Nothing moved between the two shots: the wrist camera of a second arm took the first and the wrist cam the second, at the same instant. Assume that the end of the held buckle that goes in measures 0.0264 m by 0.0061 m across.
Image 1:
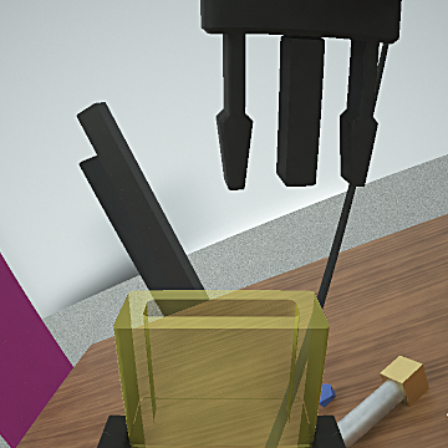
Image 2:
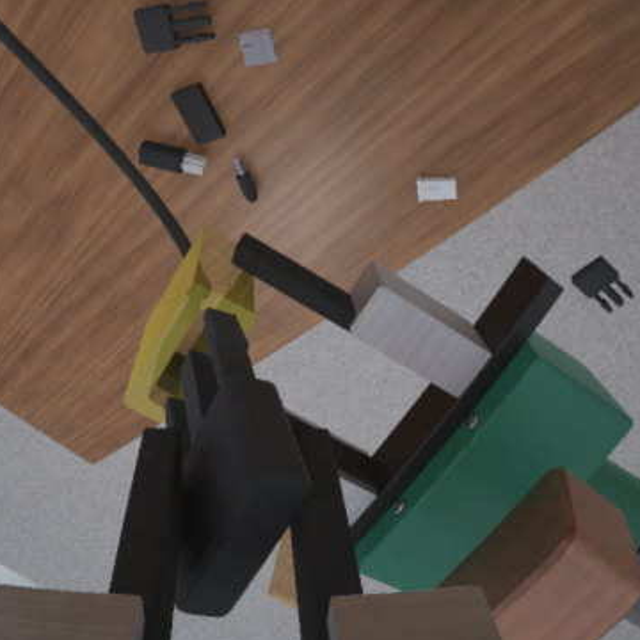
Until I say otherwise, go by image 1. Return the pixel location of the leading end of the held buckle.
(295, 181)

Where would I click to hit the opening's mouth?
(221, 307)

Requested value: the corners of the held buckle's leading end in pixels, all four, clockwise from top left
(223, 178), (352, 174), (365, 186), (228, 190)

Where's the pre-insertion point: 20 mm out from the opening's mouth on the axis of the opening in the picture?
(221, 197)

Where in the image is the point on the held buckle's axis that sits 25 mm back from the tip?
(302, 33)

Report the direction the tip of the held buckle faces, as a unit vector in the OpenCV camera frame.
[0.01, 0.80, 0.60]

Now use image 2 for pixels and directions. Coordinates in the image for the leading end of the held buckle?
(199, 362)

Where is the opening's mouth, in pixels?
(187, 362)

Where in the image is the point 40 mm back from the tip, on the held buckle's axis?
(230, 517)

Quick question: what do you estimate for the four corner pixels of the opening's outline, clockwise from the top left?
(201, 306), (231, 322), (173, 412), (145, 398)

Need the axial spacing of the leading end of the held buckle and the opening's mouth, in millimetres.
23 mm

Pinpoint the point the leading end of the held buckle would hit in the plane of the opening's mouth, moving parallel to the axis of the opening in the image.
(204, 314)

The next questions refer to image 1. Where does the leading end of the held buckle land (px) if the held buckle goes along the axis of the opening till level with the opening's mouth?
(288, 302)

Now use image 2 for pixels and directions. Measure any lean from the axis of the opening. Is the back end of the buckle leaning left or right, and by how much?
Right, 10°

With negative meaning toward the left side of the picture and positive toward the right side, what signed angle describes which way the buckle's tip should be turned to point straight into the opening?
+10°

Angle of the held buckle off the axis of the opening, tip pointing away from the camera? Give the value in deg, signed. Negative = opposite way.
-5

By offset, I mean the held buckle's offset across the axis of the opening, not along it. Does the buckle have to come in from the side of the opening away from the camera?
No

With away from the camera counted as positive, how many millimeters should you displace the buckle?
12 mm

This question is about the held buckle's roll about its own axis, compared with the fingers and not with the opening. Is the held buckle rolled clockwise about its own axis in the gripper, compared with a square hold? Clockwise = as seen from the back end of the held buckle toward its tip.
Yes

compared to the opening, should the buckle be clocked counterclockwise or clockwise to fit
clockwise

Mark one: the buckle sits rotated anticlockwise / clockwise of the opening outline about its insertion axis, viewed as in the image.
anticlockwise
